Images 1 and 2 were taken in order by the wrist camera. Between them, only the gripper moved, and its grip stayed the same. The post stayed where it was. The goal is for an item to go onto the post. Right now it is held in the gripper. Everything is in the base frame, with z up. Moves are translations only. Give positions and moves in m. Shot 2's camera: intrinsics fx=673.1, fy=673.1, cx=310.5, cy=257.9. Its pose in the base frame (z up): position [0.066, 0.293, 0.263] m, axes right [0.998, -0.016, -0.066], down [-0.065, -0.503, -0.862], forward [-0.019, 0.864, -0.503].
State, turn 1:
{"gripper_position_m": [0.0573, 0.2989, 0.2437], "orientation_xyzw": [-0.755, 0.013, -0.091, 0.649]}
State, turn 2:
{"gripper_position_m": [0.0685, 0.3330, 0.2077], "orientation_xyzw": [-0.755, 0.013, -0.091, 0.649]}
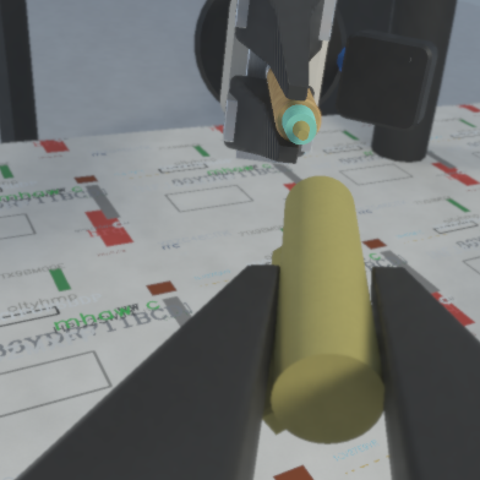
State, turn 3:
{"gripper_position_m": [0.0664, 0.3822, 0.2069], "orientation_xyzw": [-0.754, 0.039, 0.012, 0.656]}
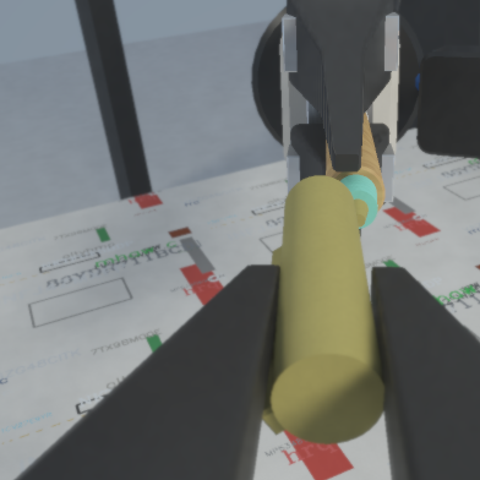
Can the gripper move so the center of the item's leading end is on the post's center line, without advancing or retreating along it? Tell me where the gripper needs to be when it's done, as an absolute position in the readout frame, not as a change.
[0.0738, 0.3815, 0.2033]
